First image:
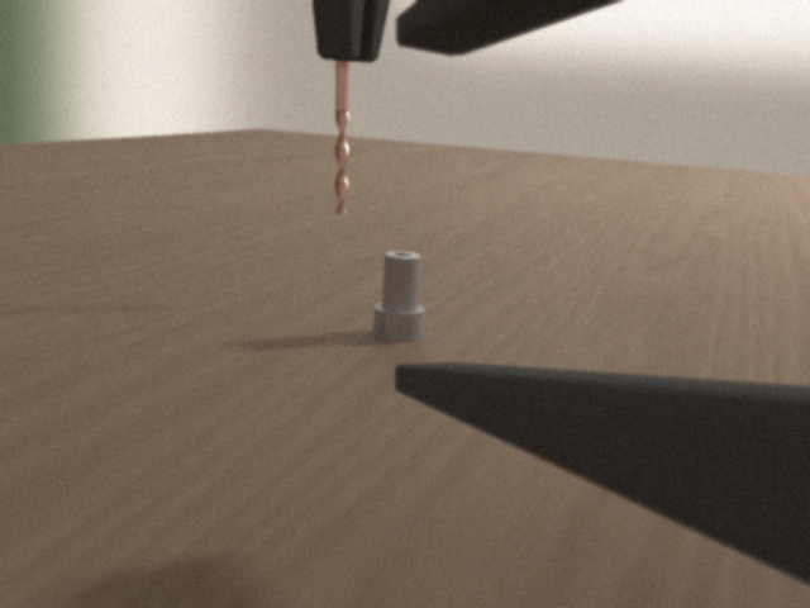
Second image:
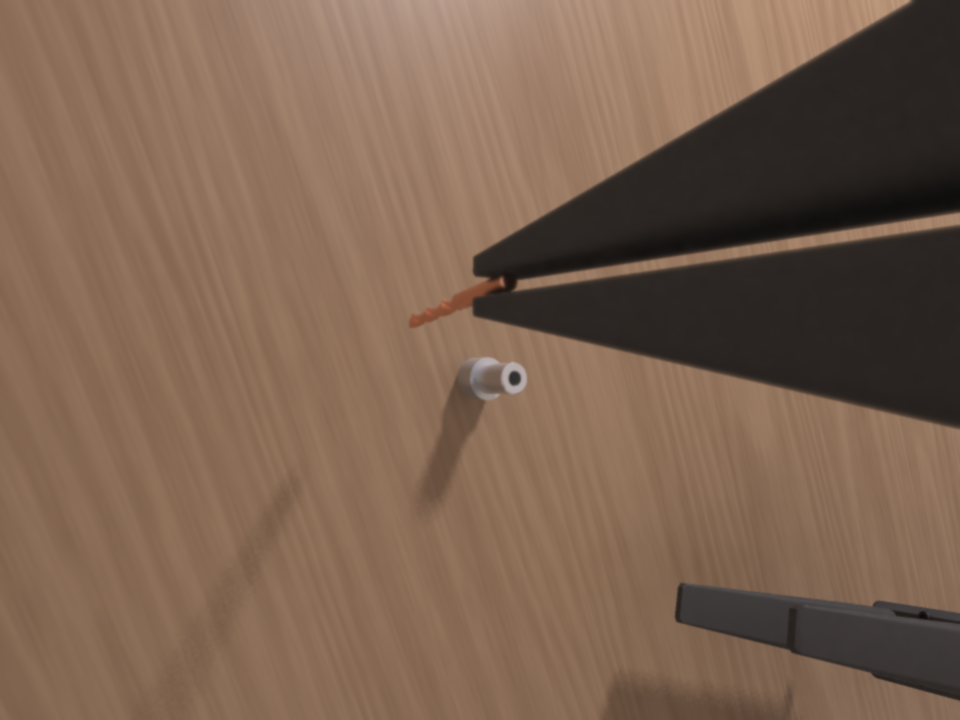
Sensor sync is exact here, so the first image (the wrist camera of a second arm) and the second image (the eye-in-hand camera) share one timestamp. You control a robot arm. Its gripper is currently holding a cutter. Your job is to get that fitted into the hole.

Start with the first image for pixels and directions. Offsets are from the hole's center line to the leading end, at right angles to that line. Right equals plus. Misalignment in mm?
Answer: -18.1 mm

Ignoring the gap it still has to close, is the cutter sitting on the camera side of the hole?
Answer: No

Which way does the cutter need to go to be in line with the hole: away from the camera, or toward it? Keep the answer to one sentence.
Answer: It needs to go toward the camera.

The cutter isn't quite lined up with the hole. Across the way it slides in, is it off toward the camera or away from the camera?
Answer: away

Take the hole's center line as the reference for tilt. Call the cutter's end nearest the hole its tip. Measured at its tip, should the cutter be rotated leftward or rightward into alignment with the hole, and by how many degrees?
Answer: Leftward, 2°

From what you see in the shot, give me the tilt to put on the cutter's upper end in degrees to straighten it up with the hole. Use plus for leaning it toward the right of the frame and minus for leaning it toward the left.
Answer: 2°

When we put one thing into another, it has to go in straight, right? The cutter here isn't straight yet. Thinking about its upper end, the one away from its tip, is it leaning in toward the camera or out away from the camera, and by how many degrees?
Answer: Out away from the camera, 8 degrees.

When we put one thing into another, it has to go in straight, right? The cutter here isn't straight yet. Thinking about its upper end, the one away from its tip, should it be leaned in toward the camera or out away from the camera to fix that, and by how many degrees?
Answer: In toward the camera, 8 degrees.
